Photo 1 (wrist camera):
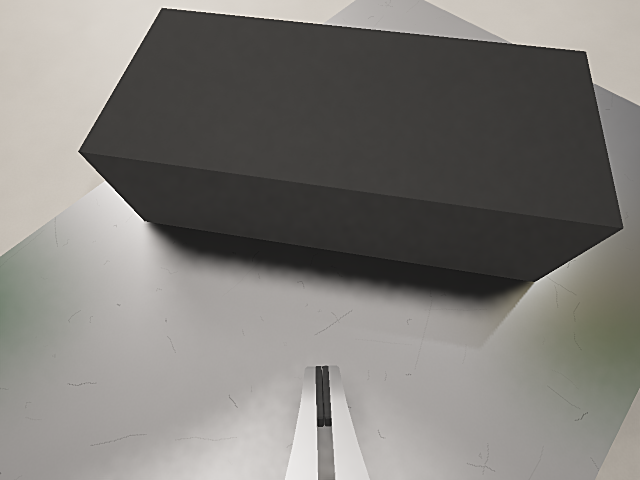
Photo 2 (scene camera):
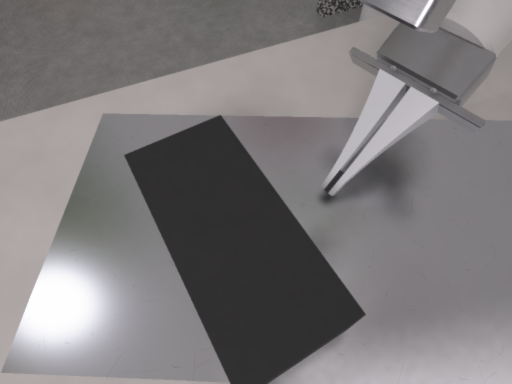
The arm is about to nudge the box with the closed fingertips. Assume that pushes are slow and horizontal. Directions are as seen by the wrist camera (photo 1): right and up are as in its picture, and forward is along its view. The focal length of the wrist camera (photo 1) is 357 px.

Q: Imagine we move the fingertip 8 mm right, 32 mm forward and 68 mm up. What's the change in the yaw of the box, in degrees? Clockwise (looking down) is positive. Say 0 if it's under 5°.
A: 0
